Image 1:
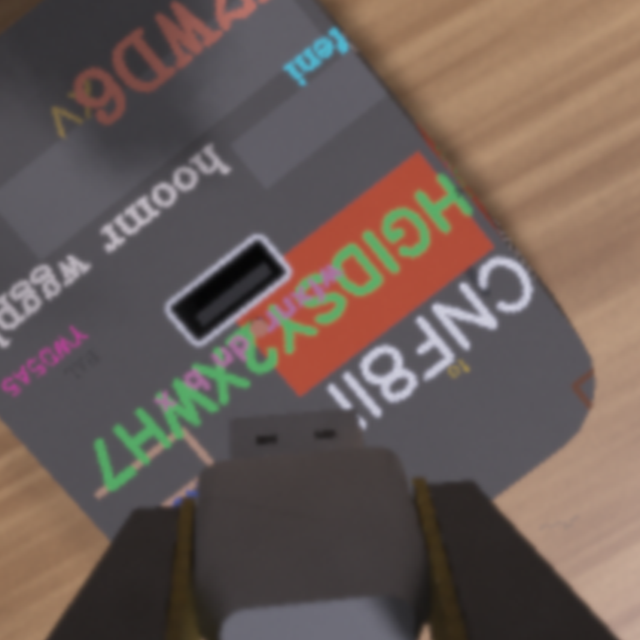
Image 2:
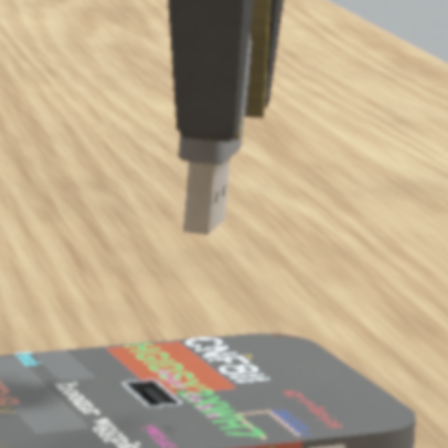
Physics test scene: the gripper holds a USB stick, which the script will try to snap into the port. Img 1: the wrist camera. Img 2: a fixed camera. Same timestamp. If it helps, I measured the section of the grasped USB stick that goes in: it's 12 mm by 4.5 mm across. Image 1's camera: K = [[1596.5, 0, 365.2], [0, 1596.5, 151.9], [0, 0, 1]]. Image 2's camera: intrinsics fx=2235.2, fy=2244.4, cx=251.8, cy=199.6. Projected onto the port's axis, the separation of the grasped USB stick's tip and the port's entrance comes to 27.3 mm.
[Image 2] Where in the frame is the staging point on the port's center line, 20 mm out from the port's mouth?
[154, 275]
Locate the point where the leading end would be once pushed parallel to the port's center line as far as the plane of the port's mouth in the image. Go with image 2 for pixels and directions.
[199, 385]
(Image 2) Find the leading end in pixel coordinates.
[203, 226]
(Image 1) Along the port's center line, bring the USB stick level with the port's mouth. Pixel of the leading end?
[290, 342]
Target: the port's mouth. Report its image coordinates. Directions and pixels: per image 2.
[151, 393]
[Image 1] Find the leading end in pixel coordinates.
[294, 434]
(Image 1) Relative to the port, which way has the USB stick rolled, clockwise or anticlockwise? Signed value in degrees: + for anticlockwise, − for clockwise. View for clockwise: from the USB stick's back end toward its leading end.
-35
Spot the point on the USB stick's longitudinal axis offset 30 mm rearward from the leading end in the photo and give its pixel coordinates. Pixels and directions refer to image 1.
[314, 598]
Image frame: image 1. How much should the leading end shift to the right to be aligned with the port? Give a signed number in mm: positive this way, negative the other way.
-6.9
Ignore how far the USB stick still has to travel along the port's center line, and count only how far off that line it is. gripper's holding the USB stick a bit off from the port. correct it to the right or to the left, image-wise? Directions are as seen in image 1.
to the left
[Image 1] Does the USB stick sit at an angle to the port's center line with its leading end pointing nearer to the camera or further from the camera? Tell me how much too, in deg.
nearer, 3°
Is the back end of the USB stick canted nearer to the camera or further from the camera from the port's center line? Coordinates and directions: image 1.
further
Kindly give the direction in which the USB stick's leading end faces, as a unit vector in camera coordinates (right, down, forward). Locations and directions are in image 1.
[-0.09, -0.24, 0.97]
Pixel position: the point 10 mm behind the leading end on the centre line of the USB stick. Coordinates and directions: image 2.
[209, 166]
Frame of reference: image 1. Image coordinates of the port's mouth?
[228, 290]
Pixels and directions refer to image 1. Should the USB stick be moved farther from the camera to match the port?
No
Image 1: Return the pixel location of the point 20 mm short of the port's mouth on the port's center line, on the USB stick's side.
[223, 348]
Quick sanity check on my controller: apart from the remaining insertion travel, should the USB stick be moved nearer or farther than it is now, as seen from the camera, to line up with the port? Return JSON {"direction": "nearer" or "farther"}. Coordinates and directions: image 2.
{"direction": "nearer"}
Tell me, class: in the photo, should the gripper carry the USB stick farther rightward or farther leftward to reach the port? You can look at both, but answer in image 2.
It should carry it farther leftward.
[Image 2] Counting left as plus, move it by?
7.8 mm
